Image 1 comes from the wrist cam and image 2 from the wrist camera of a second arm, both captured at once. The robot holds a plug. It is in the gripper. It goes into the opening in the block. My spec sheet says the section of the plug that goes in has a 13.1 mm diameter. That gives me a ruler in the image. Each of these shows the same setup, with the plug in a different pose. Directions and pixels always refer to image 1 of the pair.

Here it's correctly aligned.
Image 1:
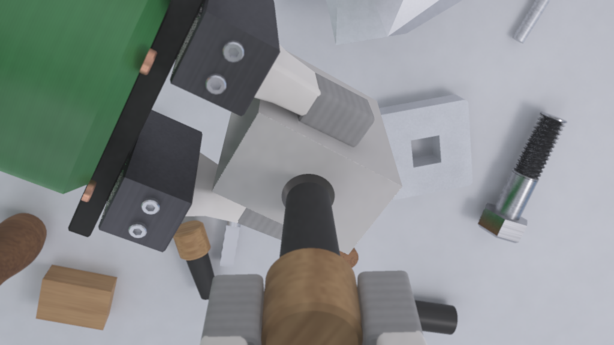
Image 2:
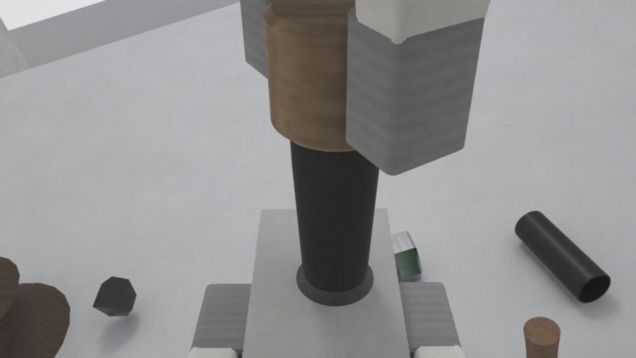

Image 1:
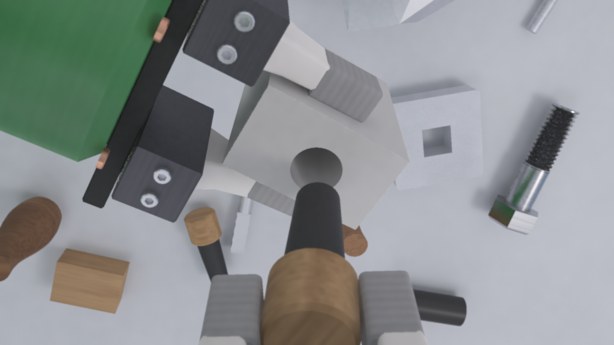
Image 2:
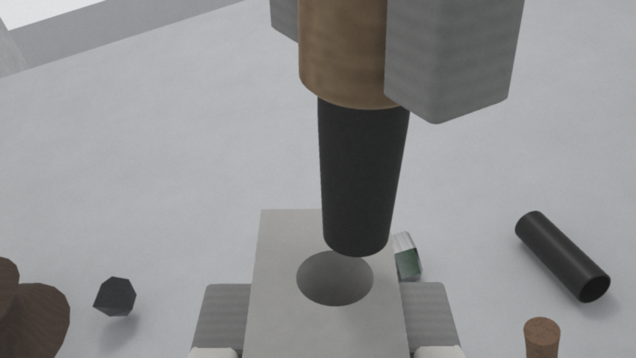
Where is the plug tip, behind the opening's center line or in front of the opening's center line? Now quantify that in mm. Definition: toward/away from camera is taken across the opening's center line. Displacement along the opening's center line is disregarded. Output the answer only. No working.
behind, 4.3 mm
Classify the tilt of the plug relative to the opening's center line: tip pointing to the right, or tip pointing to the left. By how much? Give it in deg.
right, 2.0 deg

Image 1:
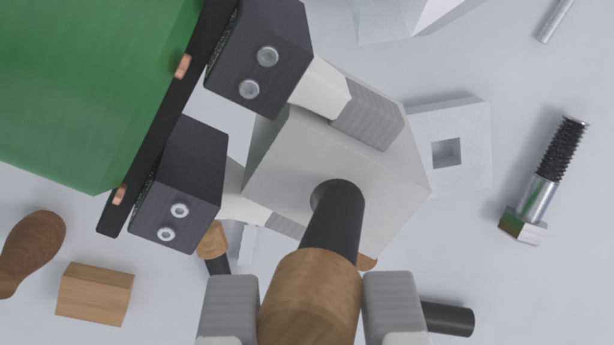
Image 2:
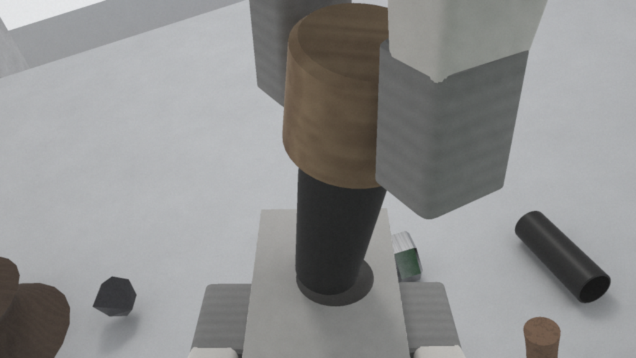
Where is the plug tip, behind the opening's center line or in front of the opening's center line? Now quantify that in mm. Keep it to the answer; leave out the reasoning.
in front, 0.5 mm
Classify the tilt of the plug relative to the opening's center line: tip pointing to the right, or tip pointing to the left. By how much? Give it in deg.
right, 11.9 deg

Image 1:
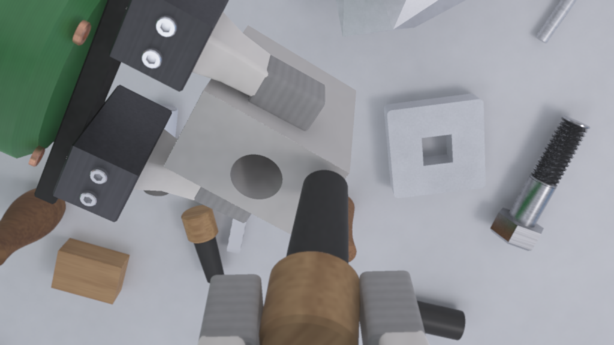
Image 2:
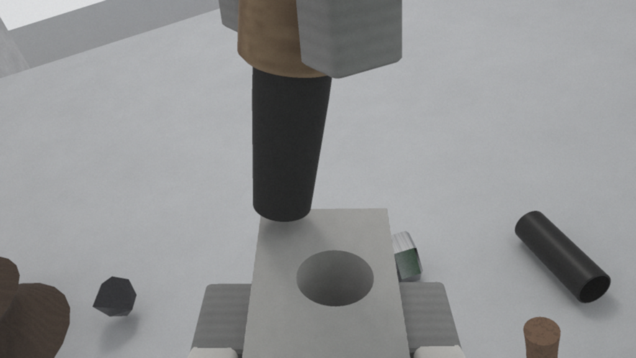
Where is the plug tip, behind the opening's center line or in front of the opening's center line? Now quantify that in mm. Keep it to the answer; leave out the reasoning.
in front, 4.7 mm
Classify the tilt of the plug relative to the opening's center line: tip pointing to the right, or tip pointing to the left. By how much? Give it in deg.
left, 2.1 deg

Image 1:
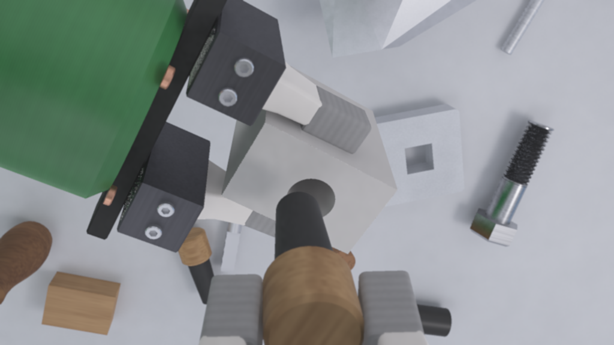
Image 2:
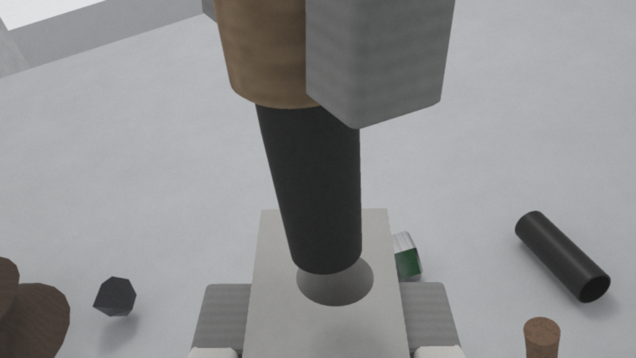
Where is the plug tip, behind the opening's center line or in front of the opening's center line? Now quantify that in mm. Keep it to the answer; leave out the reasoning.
in front, 3.9 mm
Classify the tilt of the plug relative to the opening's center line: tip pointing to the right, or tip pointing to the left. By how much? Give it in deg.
left, 3.4 deg

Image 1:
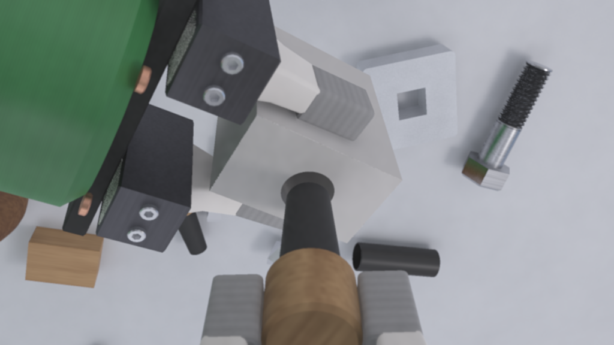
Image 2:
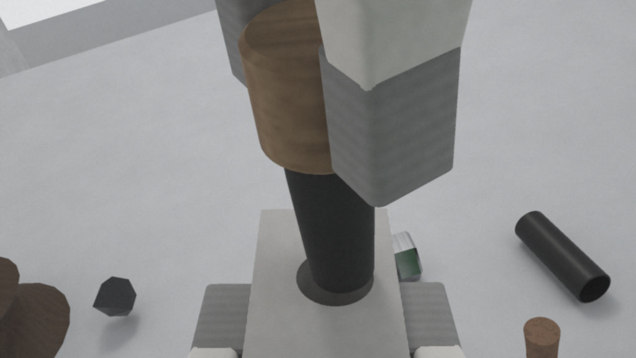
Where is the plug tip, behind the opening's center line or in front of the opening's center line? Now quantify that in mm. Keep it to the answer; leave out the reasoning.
behind, 1.5 mm
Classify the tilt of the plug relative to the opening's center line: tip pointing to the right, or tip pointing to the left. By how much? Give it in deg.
right, 2.3 deg
